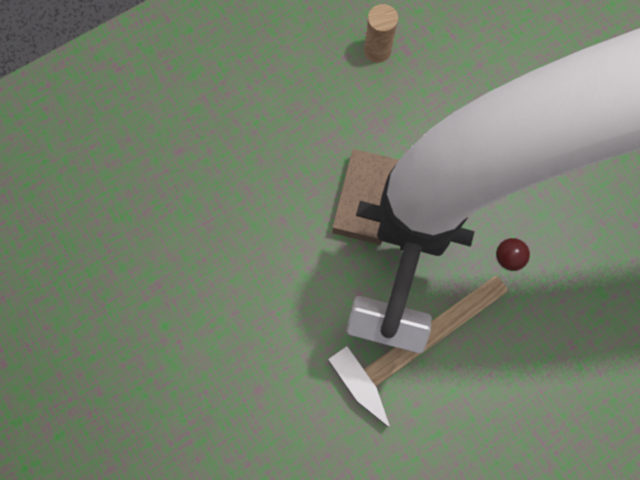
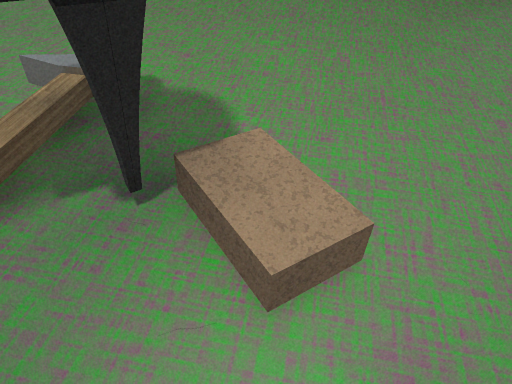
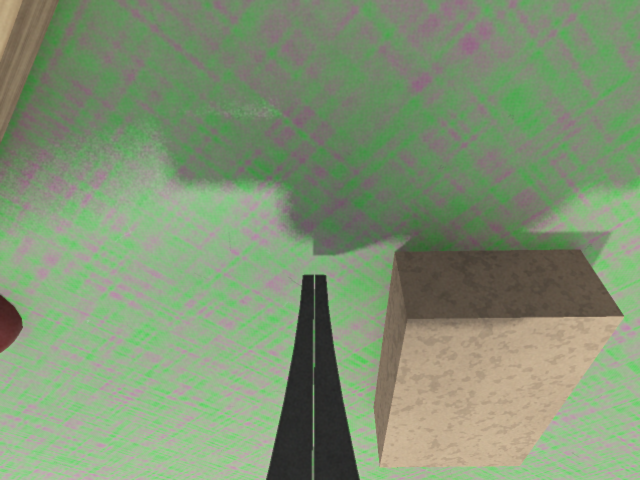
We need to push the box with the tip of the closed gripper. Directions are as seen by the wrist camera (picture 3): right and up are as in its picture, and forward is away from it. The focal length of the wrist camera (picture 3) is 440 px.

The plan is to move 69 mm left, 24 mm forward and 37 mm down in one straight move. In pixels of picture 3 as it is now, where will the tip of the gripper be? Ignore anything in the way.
(93, 392)

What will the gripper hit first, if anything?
Nothing
